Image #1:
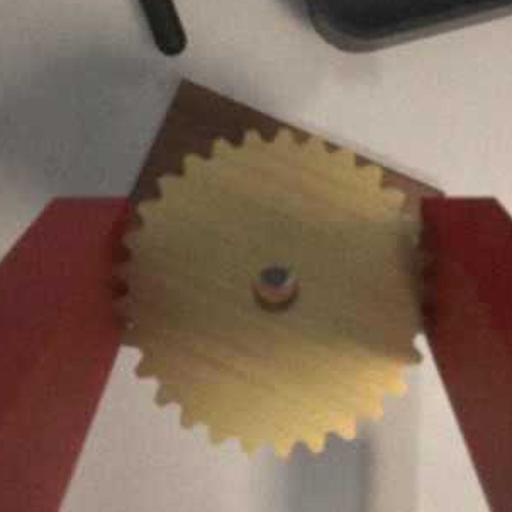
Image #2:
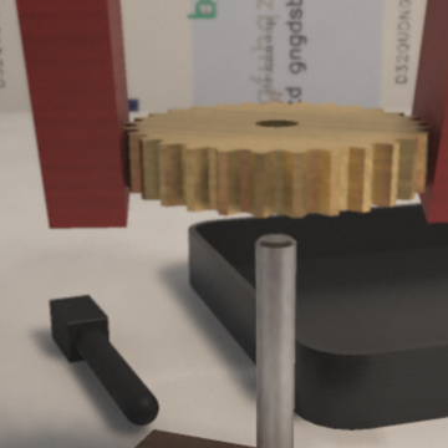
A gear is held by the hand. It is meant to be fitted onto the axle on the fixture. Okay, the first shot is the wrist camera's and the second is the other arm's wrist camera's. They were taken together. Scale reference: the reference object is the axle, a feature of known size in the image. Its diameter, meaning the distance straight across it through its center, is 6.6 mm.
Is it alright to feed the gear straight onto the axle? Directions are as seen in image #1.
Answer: Yes. It's lined up and straight, so push it straight on.
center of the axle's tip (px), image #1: [275, 271]
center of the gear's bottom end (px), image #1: [275, 280]
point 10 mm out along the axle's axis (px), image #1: [275, 280]
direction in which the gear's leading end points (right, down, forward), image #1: [0.00, 0.08, 1.00]
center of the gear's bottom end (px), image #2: [276, 179]
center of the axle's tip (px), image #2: [276, 238]
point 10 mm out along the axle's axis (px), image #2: [276, 178]
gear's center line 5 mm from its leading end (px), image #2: [276, 148]
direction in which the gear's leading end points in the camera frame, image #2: [0.01, 0.93, 0.37]
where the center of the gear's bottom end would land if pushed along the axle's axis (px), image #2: [276, 238]
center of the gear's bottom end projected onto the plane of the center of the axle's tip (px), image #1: [275, 271]
